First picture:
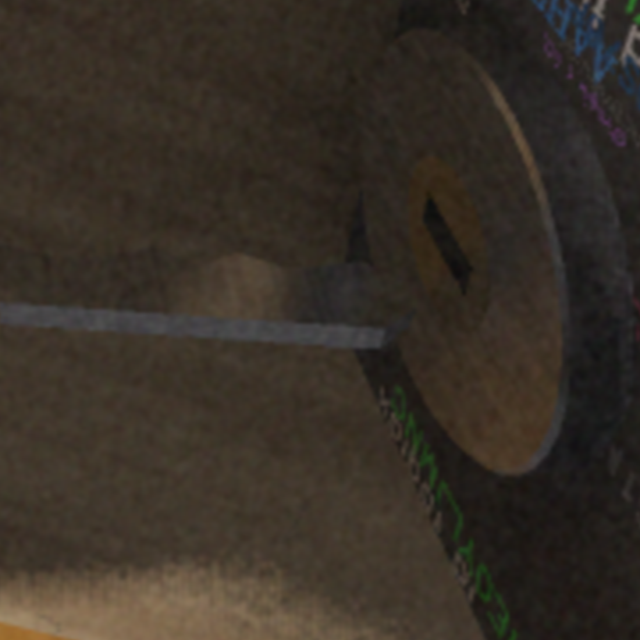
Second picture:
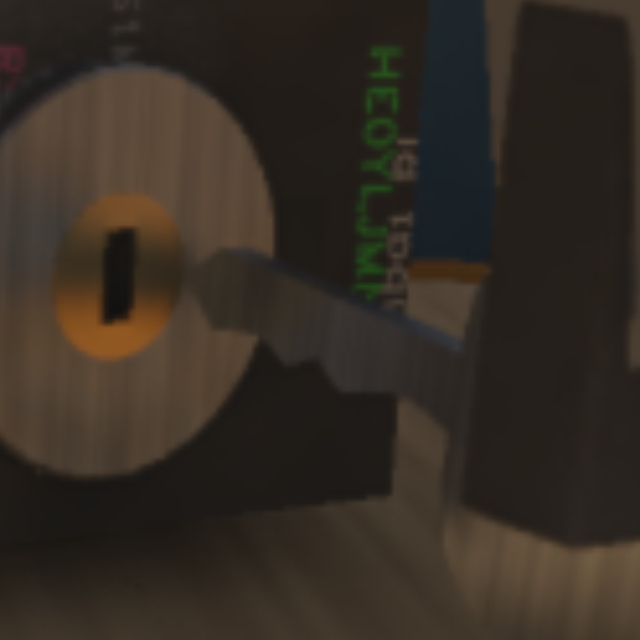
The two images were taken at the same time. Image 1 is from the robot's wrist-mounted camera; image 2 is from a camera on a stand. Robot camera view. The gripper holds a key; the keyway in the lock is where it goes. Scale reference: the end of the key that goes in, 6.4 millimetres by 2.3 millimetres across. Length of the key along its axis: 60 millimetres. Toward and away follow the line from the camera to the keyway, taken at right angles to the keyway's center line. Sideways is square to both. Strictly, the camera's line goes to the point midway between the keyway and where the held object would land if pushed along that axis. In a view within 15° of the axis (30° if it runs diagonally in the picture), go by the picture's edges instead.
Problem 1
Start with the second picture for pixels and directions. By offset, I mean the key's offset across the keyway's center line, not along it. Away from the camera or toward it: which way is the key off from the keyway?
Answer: away
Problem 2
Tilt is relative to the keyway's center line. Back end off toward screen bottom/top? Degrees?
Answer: Toward screen bottom, 7°
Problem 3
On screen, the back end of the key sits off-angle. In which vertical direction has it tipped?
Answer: Down
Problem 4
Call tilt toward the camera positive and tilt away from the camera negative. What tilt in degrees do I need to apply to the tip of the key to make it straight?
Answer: +4°
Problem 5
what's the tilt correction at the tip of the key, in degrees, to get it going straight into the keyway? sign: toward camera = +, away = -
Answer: +4°
